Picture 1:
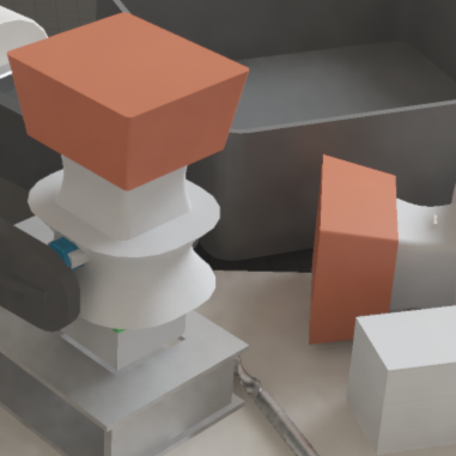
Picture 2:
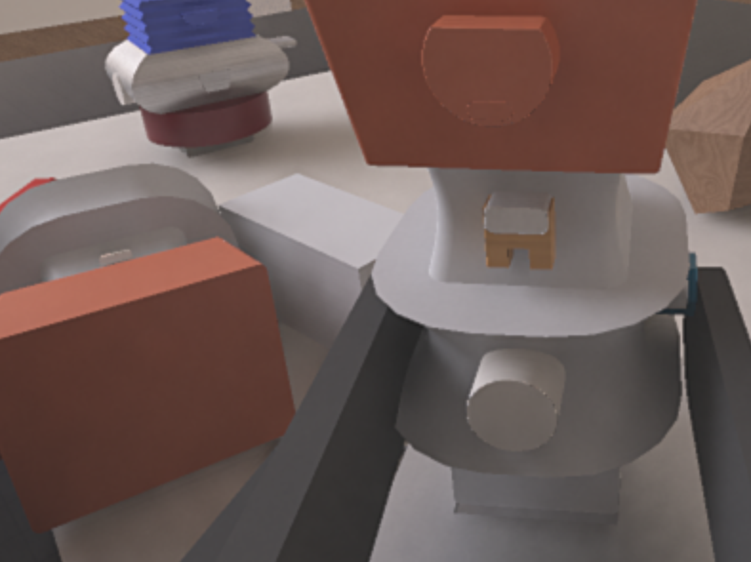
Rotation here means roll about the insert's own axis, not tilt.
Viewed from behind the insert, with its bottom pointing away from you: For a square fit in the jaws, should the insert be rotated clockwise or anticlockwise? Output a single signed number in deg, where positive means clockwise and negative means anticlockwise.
-5
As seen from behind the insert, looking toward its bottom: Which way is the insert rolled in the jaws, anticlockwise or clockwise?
Clockwise
